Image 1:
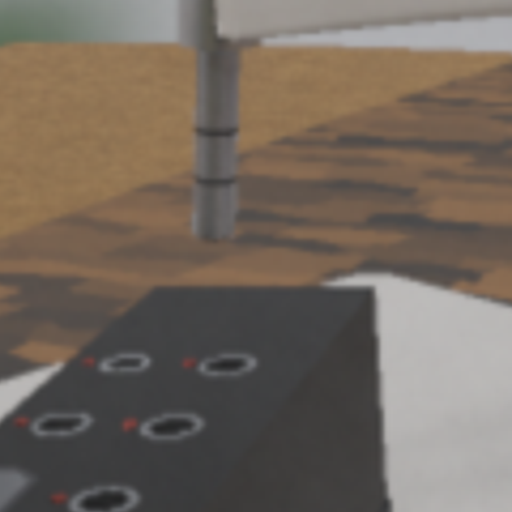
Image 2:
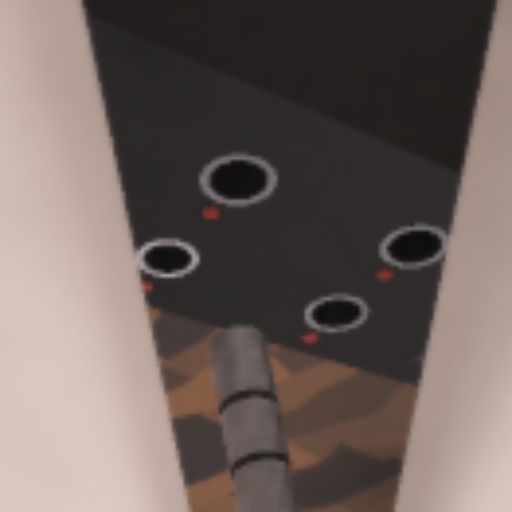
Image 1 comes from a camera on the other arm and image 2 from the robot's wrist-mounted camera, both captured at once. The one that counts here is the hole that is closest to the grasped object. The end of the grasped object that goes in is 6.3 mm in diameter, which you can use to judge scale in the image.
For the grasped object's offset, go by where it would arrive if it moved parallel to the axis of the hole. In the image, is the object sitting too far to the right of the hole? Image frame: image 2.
No
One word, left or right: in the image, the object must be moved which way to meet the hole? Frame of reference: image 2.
right
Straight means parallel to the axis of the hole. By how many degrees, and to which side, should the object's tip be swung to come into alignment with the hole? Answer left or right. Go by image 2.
6.2 degrees, right
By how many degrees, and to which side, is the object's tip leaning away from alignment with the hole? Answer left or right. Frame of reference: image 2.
6.2 degrees, left
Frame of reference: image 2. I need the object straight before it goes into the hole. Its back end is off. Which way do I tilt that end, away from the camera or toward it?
Away from the camera.
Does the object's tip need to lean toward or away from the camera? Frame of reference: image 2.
It needs to lean toward the camera.
